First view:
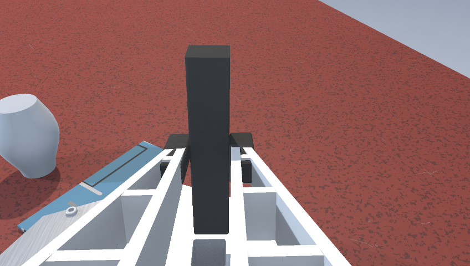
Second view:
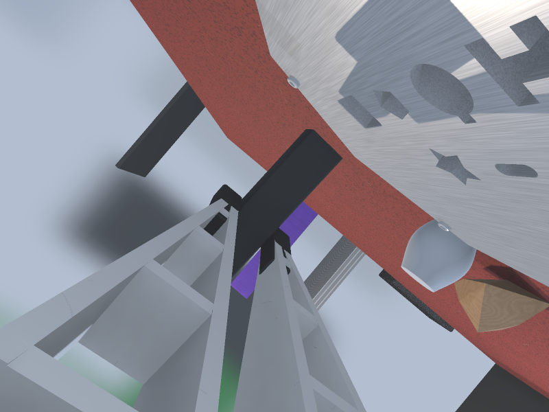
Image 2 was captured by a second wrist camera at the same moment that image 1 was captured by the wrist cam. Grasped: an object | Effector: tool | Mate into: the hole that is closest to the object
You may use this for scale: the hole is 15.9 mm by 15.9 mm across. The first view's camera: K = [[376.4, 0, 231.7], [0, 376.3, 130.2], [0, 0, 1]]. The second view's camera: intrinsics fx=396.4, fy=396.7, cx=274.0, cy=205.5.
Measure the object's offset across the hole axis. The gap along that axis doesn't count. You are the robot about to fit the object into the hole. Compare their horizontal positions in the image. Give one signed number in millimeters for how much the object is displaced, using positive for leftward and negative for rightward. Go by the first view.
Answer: -2.3 mm

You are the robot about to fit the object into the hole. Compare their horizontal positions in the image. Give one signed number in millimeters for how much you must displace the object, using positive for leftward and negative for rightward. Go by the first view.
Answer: +2.3 mm

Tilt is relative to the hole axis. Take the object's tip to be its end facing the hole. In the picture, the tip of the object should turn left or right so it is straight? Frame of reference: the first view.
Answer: right

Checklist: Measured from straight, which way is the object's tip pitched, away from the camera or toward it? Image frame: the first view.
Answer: The tip is pitched 4.8° toward the camera.

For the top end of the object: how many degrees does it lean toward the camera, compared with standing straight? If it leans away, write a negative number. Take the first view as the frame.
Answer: -4.8°

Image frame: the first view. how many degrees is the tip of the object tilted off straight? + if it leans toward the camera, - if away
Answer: +4.8°

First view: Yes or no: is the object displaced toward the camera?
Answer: No
